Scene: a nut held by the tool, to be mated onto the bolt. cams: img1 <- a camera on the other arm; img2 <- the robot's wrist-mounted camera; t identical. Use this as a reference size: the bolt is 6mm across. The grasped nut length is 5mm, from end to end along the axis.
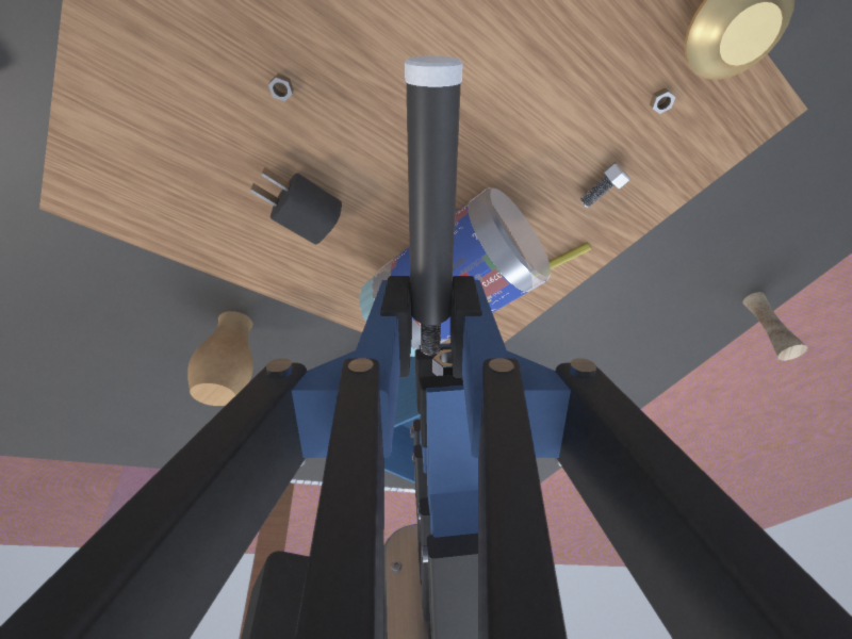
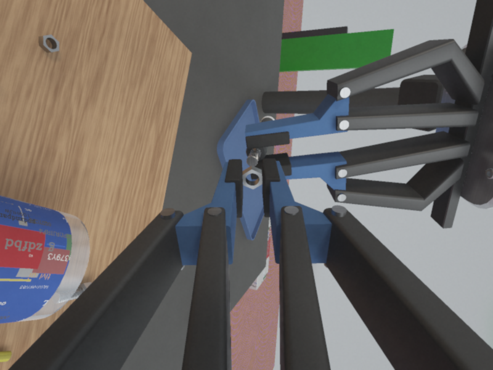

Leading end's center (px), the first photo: [450, 357]
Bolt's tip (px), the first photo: [430, 349]
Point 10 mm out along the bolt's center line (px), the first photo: [430, 373]
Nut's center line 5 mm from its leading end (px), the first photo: [450, 371]
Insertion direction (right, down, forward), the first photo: [0.01, -0.81, -0.59]
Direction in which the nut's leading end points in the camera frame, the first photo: [-0.01, -0.90, -0.44]
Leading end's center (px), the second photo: [252, 175]
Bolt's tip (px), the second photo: [251, 161]
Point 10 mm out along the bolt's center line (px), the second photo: [248, 169]
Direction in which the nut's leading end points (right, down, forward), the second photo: [0.00, -0.46, 0.89]
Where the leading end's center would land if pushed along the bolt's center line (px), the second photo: [253, 172]
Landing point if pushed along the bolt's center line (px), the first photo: [451, 349]

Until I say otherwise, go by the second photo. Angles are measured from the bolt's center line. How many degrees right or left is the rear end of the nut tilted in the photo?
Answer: 9° right.

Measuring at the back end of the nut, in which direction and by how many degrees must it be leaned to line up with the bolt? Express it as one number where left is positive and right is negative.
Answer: +9°

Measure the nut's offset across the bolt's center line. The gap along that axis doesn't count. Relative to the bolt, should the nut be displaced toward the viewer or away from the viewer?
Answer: Toward the viewer

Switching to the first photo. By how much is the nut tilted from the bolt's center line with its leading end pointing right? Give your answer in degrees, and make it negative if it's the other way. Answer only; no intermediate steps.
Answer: -2
